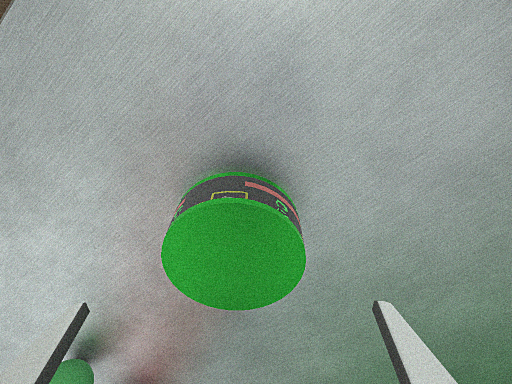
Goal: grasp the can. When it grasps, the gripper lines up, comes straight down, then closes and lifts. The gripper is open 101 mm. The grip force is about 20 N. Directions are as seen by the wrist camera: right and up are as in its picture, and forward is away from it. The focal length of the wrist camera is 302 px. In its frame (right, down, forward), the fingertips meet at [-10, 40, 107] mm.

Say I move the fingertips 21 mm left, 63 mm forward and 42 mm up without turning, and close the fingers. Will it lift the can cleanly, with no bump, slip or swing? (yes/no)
no

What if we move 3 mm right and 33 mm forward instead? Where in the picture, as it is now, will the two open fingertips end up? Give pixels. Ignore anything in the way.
[134, 280] and [351, 278]
